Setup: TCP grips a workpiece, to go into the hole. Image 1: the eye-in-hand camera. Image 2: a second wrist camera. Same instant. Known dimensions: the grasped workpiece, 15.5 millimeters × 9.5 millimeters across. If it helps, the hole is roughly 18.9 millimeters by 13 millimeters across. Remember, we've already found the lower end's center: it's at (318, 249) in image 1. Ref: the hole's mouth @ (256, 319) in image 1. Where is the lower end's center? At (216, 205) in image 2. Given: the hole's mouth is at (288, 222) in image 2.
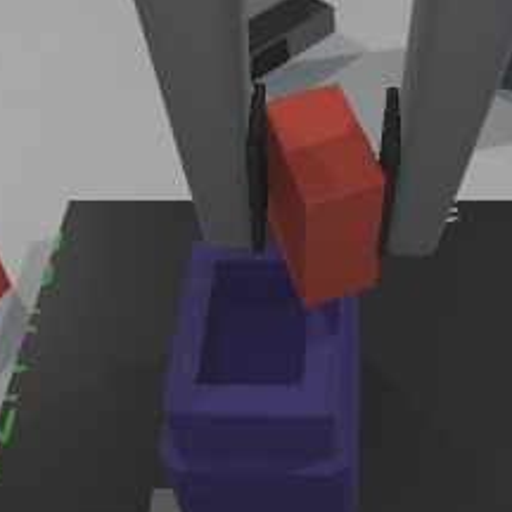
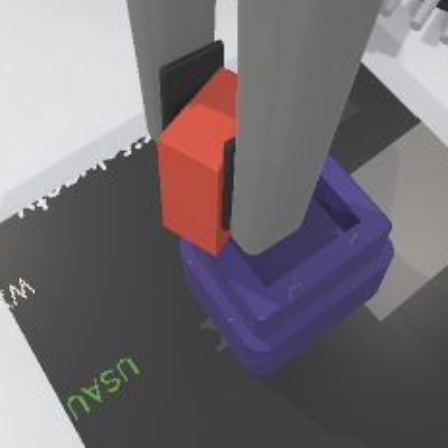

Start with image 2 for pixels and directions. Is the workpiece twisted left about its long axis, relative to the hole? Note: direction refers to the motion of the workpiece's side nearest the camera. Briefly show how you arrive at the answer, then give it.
Across its lower end, its midline runs from (191, 191) to (242, 219)
Matched to the hole, that would run from (199, 184) to (234, 227)
So it's rolled about 23° right
=> no
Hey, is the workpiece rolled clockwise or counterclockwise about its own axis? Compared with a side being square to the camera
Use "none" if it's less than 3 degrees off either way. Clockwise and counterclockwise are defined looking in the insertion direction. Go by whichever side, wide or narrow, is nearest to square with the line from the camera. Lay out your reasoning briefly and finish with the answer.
Across its lower end, its midline runs from (191, 191) to (242, 219)
Square to the camera, that would run from (186, 204) to (247, 206)
So it's rolled about 31° clockwise
=> clockwise
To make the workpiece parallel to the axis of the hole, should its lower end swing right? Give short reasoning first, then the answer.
Lower end at (216, 205)
20 mm back along its center line: (219, 126)
If it were straight, that would be at (211, 142)
The difference has a component of 7.2 px right
At about 7.41 px/mm, that's 7.2 / 7.41 = 1.0 mm
Its back end leans asin(1.0 / 20) = 3° that way, so its lower end points left
=> yes
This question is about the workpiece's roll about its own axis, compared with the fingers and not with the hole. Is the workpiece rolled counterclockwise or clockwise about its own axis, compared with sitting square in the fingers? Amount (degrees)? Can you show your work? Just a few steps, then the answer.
Across its lower end, its midline runs from (191, 191) to (242, 219)
Square in the fingers, that would run from (199, 184) to (234, 227)
So it's rolled about 22° counterclockwise
=> counterclockwise, 22 degrees
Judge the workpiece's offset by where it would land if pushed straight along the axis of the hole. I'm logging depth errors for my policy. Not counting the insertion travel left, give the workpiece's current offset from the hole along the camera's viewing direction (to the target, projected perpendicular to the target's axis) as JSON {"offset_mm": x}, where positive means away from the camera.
{"offset_mm": 1.0}
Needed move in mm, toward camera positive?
1.0 mm
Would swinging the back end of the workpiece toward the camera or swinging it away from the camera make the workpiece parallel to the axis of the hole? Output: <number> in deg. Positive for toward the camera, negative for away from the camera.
7
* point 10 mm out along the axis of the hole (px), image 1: (248, 270)
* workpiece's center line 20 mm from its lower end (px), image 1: (322, 153)
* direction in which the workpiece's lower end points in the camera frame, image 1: [-0.01, 0.63, 0.78]
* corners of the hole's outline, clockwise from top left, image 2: (217, 223), (310, 162), (361, 221), (265, 288)
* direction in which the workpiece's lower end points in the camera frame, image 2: [-0.01, 0.63, 0.78]
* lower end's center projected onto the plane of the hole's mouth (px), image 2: (217, 215)
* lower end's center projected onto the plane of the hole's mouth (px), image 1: (319, 266)
